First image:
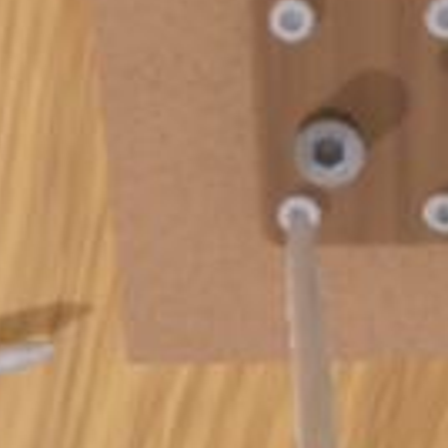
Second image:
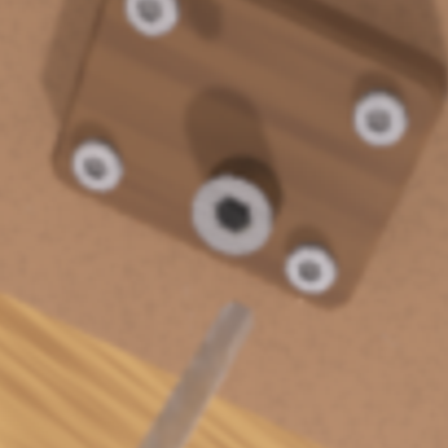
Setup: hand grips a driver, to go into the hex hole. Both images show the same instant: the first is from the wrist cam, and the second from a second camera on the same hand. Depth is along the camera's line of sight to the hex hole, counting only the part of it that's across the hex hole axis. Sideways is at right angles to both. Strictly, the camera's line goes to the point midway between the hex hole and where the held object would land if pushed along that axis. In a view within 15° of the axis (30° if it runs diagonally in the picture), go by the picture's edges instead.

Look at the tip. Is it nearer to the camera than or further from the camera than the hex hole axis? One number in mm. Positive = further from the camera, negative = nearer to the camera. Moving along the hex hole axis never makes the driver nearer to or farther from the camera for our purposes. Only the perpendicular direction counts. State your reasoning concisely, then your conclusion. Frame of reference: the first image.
The first image: tip at x=300, y=229, hex hole at x=328, y=154
The second image: tip at x=238, y=316, hex hole at x=231, y=216
Let g be the gap along the axis, d the offset away from the first image's camera, and s the offset to the right in the first image
s ≈ -3.0 mm
In the first image it looks 9.0 mm out along the axis: 0.35 g + 0.94 d + 0.02 s = 9.0
In the second image it looks 8.2 mm out along the axis: 0.52 g - 0.02 d - 0.86 s = 8.2
Solving: g = 11.0 mm, d = 5.5 mm
Answer: 5.5
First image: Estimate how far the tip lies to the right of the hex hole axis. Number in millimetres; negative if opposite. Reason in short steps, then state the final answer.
Tip at x=300, y=229, hex hole at x=328, y=154
Gap along the axis ≈ 11.3 mm
Pushed straight in, it lands at x=303, y=193
Its miss has a component of 23.5 px to the left
Scale that way ≈ 7.96 px/mm
Offset = 23.5 / 7.96 = 3.0 mm
Answer: -3.0
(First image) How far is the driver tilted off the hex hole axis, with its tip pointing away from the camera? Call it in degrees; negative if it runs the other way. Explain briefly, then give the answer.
If it were straight, the driver would be seen about 23° from end-on
It's seen about 22° from end-on
Its tail end leans 23 - 22 = 1° nearer to the camera, so its tip points further from the camera
Answer: 1
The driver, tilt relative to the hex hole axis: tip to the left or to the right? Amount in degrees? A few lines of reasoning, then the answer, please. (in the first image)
Tip at x=300, y=229
30 mm back along its center line: x=309, y=338
If it were straight, that would be at x=292, y=346
The difference has a component of 16.9 px to the right
At about 9.88 px/mm, that's 16.9 / 9.88 = 1.7 mm
Its tail end leans asin(1.7 / 30) = 3° that way, so its tip points to the left
Answer: left, 3°
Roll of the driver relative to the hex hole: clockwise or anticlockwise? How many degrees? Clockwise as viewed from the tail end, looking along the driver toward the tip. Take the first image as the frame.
Hard to tell from this view: probably between 10° clockwise and 18° anticlockwise. I'd look again from closer, or from another side.
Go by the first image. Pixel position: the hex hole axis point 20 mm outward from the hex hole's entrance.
x=326, y=216
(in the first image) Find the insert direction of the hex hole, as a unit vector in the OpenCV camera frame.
[0.00, -0.47, 0.88]
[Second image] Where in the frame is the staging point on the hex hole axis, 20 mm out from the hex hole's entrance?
x=179, y=310
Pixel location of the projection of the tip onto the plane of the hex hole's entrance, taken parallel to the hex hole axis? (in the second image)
x=264, y=263
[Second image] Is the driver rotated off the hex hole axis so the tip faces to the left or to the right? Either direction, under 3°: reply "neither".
neither
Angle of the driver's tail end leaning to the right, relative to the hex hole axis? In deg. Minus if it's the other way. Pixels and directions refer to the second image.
-2
